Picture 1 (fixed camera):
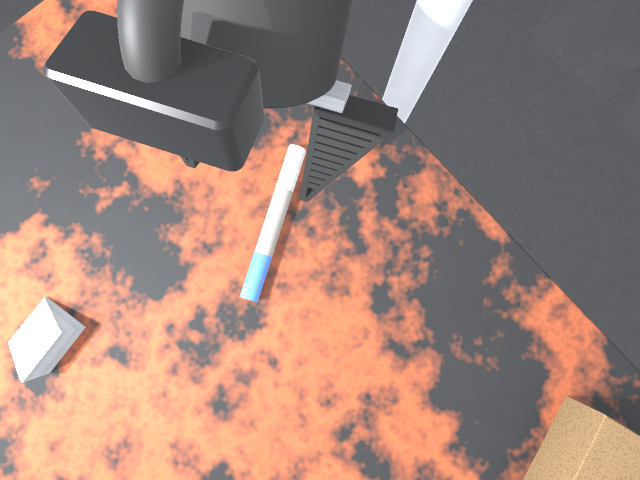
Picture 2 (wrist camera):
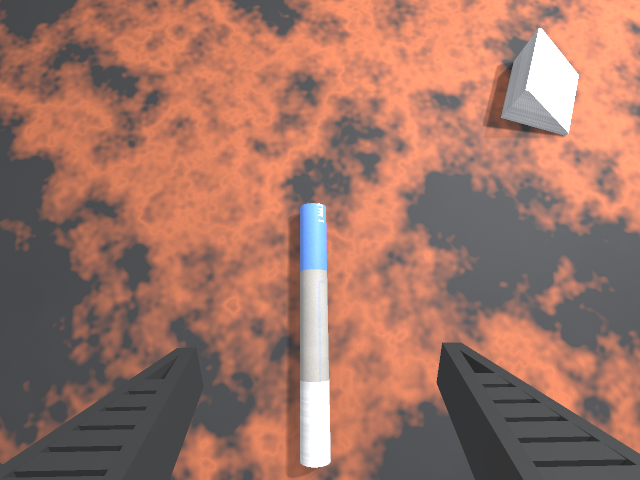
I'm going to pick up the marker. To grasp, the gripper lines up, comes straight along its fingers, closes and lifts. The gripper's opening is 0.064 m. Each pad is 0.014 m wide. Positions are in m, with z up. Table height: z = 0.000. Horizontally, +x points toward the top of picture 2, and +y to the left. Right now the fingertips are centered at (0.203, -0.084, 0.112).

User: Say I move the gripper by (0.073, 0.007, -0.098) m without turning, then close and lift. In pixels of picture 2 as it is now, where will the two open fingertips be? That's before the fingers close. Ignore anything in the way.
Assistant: (254, 216) and (361, 214)

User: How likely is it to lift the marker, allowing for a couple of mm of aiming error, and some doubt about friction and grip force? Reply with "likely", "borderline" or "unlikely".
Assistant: likely

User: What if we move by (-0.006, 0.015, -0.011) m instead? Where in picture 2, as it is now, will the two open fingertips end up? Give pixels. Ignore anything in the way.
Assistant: (161, 383) and (376, 379)

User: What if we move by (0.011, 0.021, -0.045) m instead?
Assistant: (190, 322) and (347, 319)
